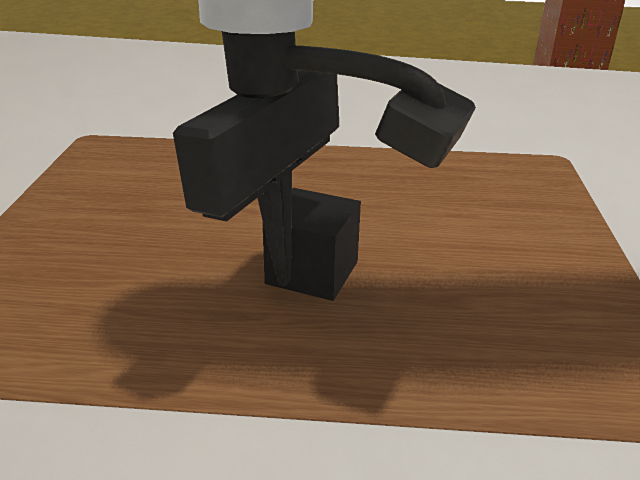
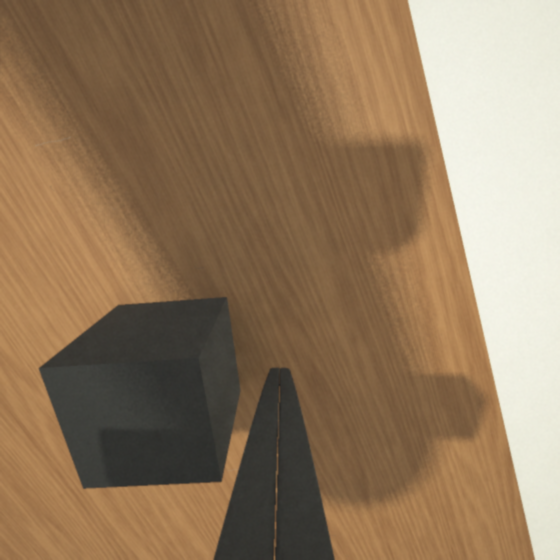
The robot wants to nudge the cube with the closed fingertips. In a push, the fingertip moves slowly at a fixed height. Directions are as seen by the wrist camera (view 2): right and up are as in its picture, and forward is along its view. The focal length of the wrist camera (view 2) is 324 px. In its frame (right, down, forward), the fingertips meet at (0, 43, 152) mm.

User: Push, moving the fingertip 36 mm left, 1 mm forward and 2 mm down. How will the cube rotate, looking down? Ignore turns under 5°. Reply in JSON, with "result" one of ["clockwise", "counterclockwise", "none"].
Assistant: {"result": "none"}
